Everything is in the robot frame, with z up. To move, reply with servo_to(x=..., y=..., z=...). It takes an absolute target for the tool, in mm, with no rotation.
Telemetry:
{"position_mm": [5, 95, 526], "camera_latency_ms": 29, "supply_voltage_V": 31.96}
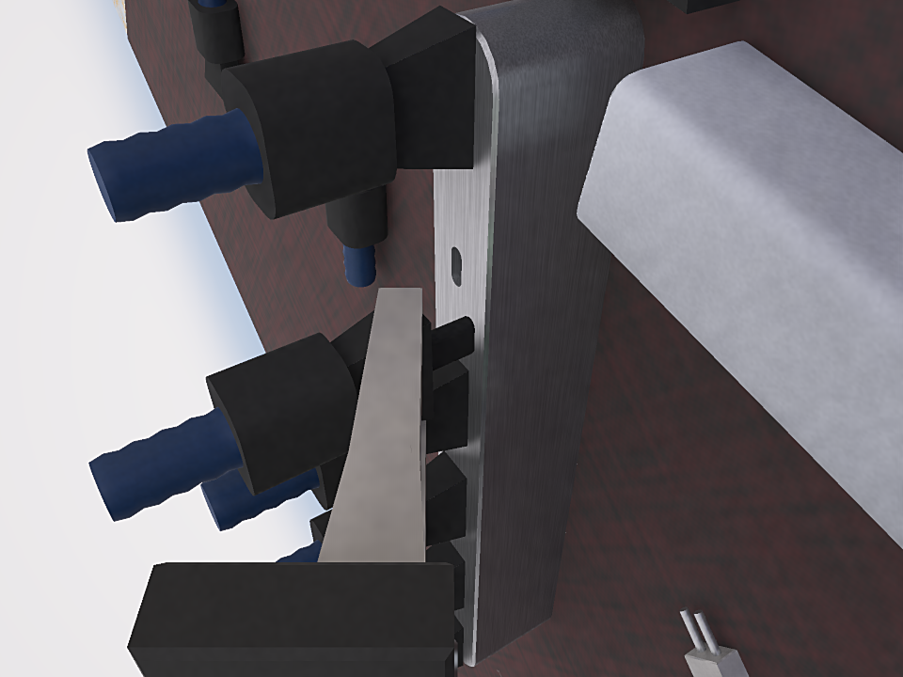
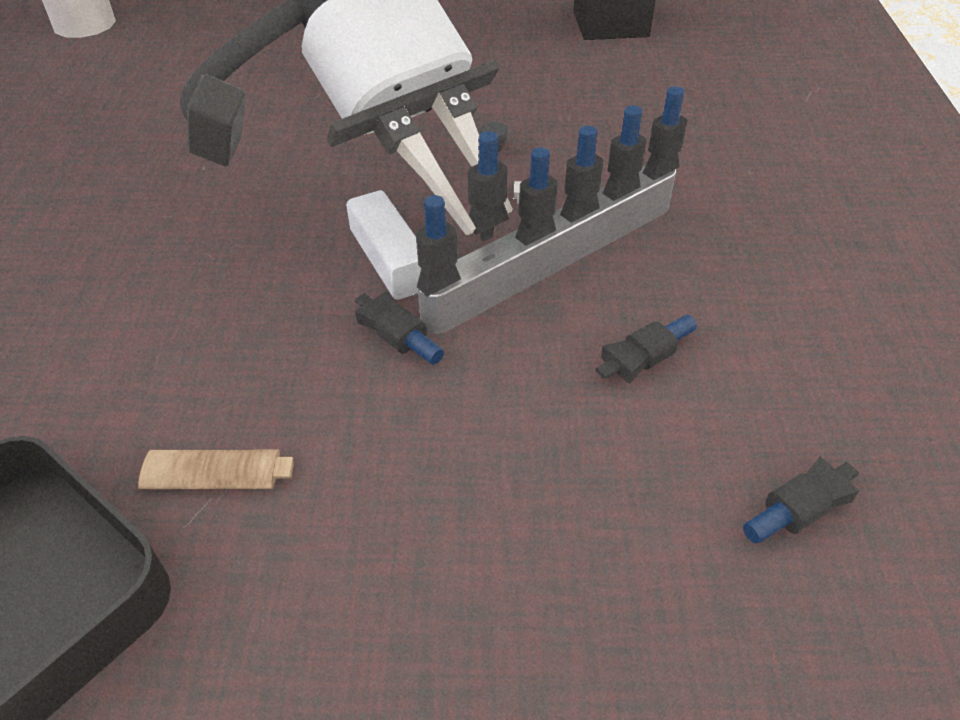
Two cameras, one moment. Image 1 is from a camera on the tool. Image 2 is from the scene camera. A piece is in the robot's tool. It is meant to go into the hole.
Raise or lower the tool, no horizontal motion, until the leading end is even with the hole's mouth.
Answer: servo_to(x=5, y=95, z=522)
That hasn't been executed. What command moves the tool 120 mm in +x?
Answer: servo_to(x=125, y=95, z=526)
